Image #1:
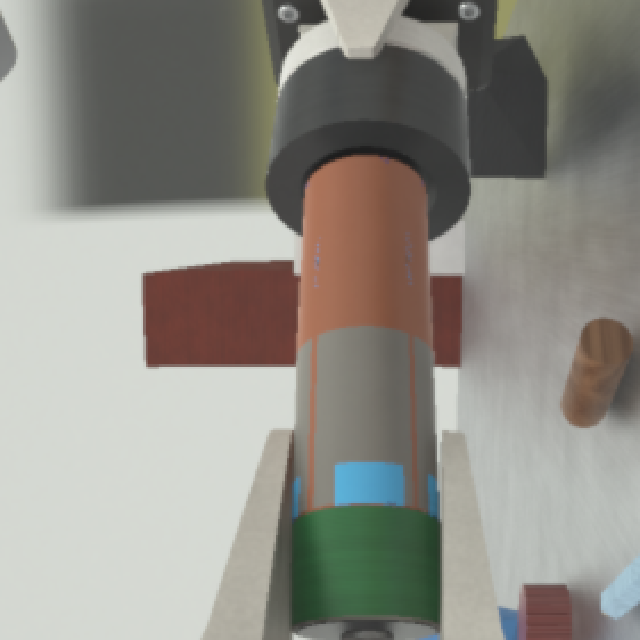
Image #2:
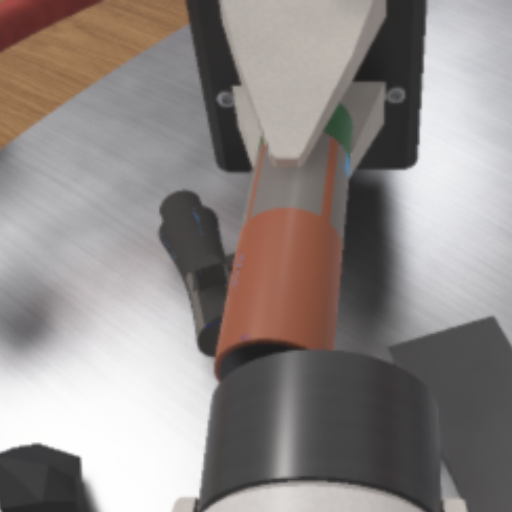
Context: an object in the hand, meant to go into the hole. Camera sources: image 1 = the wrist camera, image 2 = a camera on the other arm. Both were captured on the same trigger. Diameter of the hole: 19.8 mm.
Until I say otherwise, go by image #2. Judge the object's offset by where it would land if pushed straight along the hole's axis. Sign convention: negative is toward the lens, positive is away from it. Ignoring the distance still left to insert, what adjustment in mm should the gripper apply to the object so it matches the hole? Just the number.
-1.2
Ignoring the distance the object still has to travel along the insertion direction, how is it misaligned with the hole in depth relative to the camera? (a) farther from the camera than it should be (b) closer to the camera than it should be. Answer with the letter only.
a
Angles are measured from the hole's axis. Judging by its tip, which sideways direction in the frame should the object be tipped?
Right
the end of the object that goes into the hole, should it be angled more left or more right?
right
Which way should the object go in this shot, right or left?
It should go right.
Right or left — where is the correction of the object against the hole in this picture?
Right
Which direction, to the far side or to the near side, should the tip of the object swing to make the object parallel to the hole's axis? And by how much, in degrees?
1° to the far side
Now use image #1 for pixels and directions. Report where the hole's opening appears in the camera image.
(368, 192)
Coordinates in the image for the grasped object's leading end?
(365, 193)
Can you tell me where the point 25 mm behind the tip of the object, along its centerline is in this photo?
(365, 336)
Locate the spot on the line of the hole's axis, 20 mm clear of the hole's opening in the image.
(363, 293)
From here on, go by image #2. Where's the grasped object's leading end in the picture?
(272, 377)
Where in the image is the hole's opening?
(324, 417)
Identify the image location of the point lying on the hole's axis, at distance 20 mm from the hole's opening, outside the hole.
(329, 311)
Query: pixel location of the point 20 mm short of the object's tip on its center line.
(285, 281)
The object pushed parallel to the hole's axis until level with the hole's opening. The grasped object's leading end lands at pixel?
(268, 417)
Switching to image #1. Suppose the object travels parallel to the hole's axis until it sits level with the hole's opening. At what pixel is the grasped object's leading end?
(367, 158)
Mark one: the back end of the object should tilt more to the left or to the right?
left
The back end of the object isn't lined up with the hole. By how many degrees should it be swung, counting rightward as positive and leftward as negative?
-2°
